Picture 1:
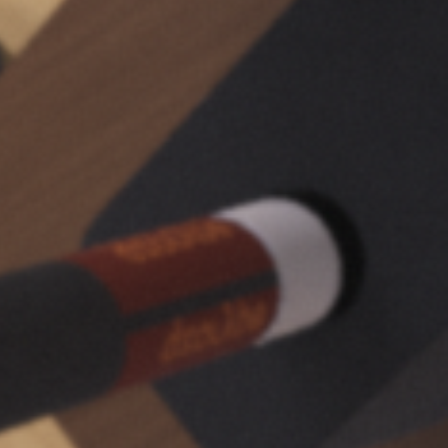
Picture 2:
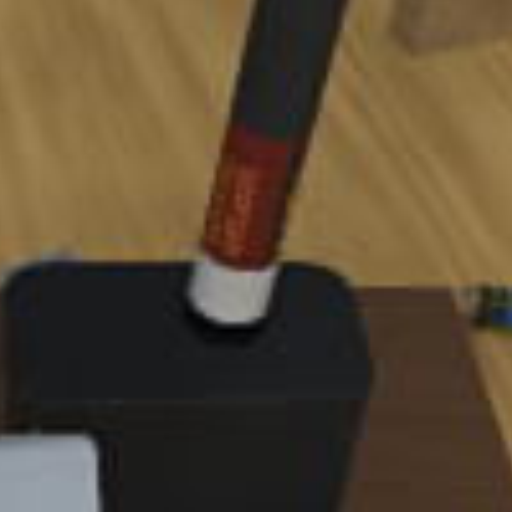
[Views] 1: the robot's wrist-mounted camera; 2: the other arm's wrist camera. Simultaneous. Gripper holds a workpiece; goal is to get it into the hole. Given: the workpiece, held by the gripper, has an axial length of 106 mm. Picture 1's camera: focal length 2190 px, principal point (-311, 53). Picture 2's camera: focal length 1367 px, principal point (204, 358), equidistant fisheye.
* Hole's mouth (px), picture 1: (299, 257)
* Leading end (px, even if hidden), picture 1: (286, 262)
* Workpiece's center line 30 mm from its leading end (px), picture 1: (90, 324)
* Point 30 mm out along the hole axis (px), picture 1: (122, 292)
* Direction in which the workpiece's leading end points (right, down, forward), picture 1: [0.72, -0.10, 0.68]
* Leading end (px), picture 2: (227, 301)
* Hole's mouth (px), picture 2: (226, 317)
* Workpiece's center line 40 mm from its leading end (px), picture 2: (282, 74)
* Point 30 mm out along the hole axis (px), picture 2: (247, 156)
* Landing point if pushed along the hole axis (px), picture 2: (225, 316)
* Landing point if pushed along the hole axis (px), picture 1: (302, 259)

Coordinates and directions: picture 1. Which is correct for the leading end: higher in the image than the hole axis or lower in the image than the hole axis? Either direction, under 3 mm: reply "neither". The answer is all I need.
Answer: neither

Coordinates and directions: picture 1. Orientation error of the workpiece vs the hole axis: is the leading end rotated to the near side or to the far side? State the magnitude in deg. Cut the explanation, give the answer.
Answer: Near side, 4°

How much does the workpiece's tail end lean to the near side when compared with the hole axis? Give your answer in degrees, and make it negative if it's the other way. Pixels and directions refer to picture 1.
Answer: -4
